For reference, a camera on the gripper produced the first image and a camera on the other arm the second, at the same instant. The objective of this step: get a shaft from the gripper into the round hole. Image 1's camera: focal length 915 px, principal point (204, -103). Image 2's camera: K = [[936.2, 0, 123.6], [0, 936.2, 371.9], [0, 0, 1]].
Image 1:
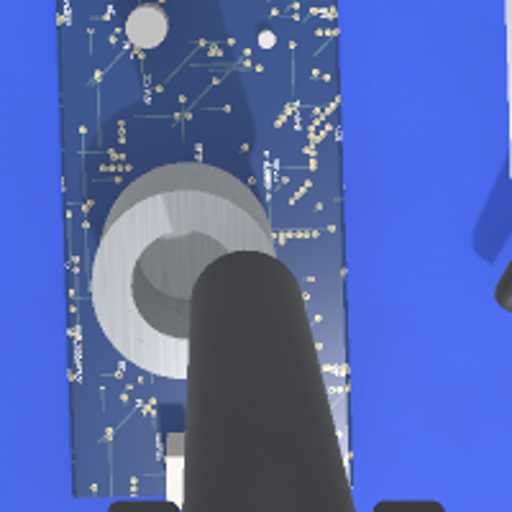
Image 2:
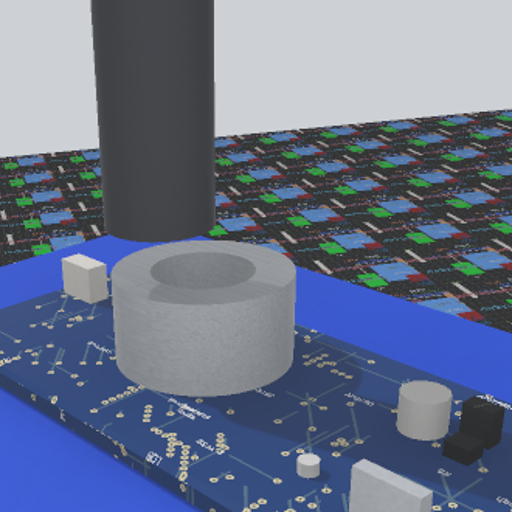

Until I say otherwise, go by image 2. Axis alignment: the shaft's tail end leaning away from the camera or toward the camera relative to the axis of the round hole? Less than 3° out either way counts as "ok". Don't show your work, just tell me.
ok

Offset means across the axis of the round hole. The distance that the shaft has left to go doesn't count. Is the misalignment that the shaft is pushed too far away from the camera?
No

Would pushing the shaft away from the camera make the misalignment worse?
No
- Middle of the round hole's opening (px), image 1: (185, 284)
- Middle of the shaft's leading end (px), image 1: (246, 307)
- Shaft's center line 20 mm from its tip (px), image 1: (253, 377)
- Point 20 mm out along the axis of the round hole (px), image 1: (182, 345)
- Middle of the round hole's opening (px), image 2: (202, 269)
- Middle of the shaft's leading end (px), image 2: (159, 224)
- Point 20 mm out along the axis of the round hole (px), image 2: (201, 148)
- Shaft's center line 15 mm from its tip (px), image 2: (156, 126)
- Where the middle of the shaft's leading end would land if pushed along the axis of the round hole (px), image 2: (161, 285)
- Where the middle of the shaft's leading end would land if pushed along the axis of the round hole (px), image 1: (243, 279)
